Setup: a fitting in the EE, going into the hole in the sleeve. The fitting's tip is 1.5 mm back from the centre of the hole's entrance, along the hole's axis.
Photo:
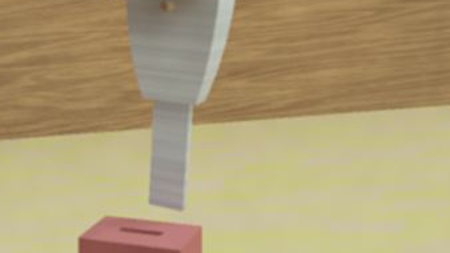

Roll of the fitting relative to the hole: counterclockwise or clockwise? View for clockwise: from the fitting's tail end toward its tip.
clockwise
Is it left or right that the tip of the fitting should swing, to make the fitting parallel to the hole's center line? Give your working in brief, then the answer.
Tip at (166, 207)
20 mm back along its center line: (176, 47)
If it were straight, that would be at (166, 46)
The difference has a component of 9.9 px right
At about 8.59 px/mm, that's 9.9 / 8.59 = 1.2 mm
Its tail end leans asin(1.2 / 20) = 3° that way, so its tip points left
So: right
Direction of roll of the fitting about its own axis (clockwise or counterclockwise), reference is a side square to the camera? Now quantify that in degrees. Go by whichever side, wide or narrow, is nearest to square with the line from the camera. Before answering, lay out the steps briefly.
Across its tip, its midline runs from (149, 203) to (184, 211)
Square to the camera, that would run from (147, 206) to (186, 208)
So it's rolled about 26° clockwise
So: 26 degrees clockwise
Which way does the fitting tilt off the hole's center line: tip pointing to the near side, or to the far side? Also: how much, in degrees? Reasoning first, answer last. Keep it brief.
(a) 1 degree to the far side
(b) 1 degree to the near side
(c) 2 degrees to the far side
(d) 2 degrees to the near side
Tip at (166, 207)
20 mm back along its center line: (176, 47)
If it were straight, that would be at (166, 46)
The difference has a component of 0.7 px to the near side
At about 1.08 px/mm, that's 0.7 / 1.08 = 0.6 mm
Its tail end leans asin(0.6 / 20) = 2° that way, so its tip points to the far side
So: c
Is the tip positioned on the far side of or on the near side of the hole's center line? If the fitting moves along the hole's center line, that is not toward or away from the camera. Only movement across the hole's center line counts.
far side
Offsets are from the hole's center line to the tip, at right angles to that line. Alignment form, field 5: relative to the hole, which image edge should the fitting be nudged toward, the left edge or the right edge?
Left edge
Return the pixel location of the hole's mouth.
(140, 231)
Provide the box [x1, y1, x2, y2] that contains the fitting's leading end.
[148, 202, 185, 212]
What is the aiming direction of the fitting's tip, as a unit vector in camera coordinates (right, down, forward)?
[0.00, 0.94, 0.35]
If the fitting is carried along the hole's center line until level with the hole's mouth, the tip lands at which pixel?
(166, 218)
